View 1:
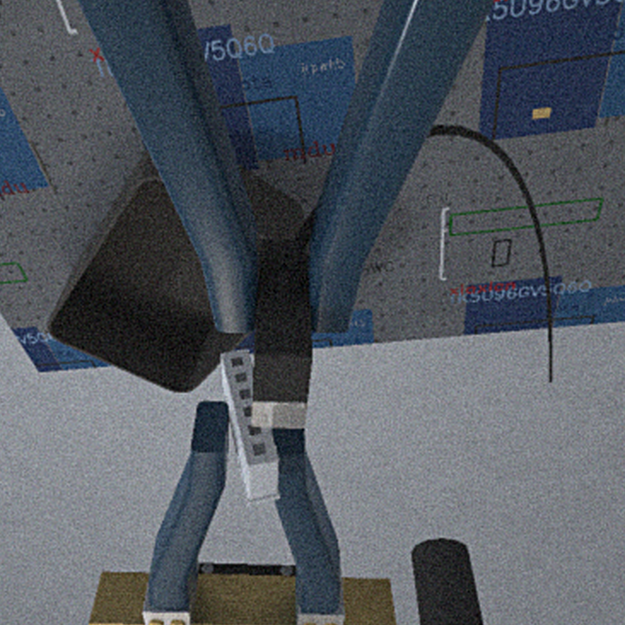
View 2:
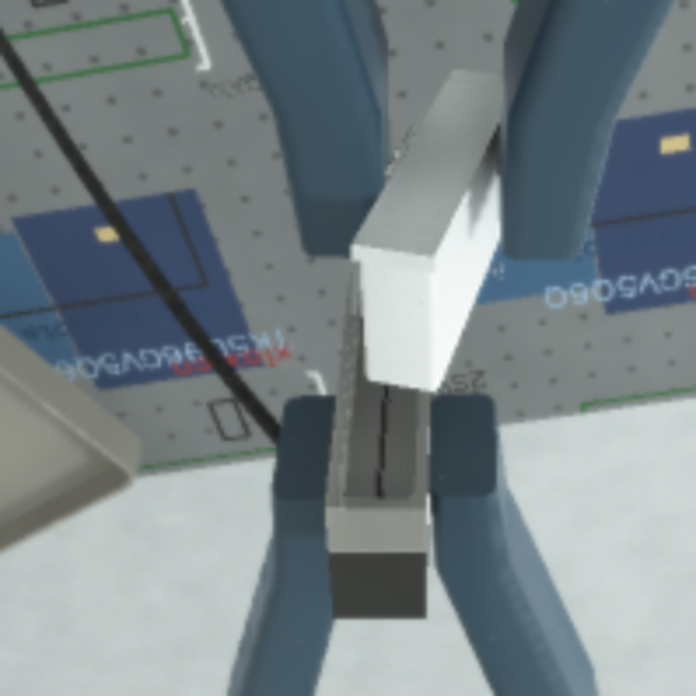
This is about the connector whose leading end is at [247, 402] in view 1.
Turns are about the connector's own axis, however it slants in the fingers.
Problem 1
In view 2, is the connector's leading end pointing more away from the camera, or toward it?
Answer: away

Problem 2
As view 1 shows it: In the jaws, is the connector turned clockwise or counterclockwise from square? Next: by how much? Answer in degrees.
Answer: counterclockwise, 15.1 degrees
